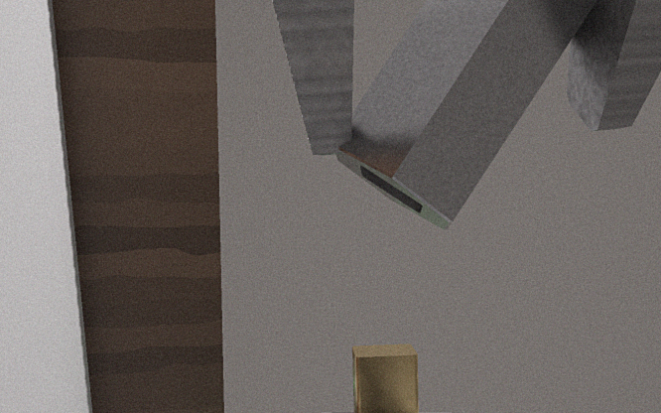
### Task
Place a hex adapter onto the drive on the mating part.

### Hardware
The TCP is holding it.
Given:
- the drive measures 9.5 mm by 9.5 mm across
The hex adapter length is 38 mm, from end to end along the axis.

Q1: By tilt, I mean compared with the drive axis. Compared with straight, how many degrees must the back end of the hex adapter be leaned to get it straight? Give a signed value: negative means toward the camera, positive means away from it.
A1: -8.0°
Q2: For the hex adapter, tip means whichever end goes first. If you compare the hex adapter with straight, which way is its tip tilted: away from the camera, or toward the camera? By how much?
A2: Toward the camera, 8.0 degrees
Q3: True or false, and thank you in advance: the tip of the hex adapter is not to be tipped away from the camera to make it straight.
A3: False
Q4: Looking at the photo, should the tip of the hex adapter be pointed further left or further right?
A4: It should be pointed further right.
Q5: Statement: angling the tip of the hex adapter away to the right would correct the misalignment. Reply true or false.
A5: true
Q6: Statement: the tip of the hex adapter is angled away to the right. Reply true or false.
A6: false
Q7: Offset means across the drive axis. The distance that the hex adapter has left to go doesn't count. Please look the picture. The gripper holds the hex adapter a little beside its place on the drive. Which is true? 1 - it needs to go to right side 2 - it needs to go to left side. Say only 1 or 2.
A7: 2
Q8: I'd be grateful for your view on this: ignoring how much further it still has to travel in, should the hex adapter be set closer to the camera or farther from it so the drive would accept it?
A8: farther
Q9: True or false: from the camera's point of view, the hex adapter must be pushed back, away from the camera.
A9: True
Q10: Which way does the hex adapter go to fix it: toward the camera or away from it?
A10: Away from the camera, 13 mm.
